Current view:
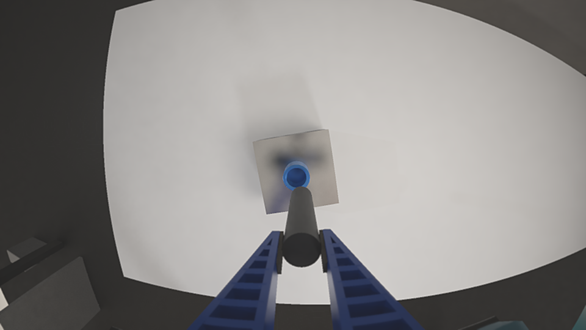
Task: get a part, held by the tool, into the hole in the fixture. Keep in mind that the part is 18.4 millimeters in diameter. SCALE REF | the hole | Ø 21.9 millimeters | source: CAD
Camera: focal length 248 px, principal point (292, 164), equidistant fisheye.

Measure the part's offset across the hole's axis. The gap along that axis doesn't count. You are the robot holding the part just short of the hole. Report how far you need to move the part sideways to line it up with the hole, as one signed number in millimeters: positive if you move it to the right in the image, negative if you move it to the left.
-4.6 mm
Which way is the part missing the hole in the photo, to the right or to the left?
It's missing it to the right.
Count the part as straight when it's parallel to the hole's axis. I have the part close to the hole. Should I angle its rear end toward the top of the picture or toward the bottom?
Bottom
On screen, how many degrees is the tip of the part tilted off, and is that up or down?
2°, down
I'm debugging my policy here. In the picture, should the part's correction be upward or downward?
Upward
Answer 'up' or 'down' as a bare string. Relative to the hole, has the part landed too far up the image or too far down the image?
down
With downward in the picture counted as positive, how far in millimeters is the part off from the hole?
+5.4 mm
